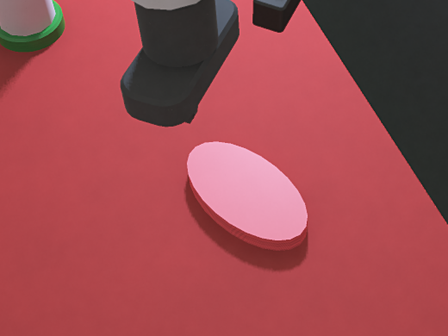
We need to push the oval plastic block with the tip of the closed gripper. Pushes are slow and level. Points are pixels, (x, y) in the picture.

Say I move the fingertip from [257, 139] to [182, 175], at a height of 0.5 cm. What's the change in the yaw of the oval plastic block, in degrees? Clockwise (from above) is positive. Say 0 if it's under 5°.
-33
